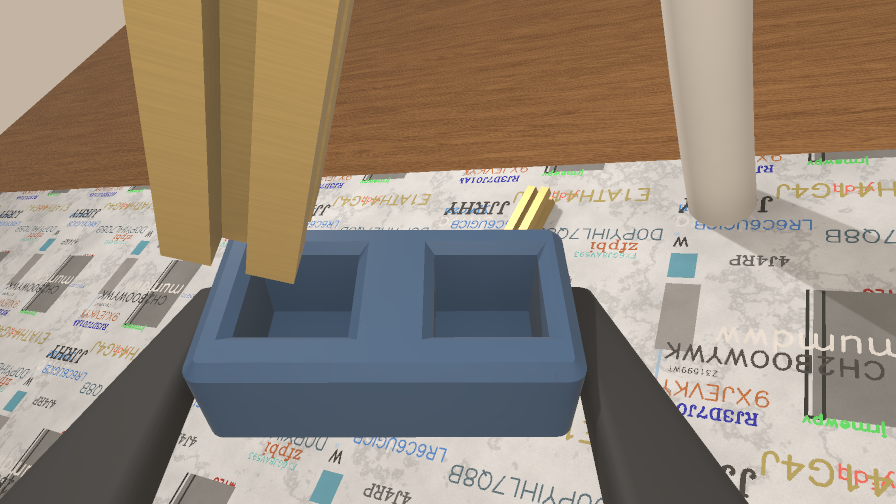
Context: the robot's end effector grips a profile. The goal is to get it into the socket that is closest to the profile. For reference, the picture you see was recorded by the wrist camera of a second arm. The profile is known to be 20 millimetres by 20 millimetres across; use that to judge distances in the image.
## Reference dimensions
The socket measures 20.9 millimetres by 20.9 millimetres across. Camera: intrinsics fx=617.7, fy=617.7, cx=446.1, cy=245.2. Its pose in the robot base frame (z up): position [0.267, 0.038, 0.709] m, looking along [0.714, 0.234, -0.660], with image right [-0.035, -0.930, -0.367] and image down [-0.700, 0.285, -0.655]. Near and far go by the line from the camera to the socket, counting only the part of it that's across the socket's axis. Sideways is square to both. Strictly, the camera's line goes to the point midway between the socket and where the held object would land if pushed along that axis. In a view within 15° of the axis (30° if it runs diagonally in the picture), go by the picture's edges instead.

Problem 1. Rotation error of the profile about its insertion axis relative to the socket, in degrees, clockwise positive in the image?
+3

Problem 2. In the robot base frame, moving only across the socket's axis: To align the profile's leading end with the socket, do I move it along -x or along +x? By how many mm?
3.4 mm +x

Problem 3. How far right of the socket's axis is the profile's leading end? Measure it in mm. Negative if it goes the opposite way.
-5.4

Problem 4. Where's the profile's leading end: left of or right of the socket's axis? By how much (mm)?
5.4 mm left

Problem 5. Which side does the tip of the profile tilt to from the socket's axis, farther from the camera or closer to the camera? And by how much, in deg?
15° farther

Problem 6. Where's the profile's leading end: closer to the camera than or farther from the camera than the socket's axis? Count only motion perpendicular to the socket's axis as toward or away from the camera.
Closer

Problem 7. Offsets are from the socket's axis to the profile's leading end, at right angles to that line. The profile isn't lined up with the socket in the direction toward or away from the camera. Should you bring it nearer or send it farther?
Farther

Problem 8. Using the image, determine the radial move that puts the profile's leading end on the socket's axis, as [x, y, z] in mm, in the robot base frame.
[3.4, -4.2, -1.7]

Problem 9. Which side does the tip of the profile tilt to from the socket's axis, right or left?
Left

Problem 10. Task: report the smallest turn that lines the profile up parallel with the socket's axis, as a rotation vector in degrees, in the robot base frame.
[-16, 9, 4]
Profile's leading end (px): (246, 220)
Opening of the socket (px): (297, 286)
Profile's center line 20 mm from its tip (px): (249, 132)
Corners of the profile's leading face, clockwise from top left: (202, 161), (319, 189), (293, 284), (160, 255)
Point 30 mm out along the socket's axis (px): (265, 158)
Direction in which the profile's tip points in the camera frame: [-0.28, 0.57, 0.78]
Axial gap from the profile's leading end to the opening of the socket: 20.3 mm
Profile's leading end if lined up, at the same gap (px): (277, 205)
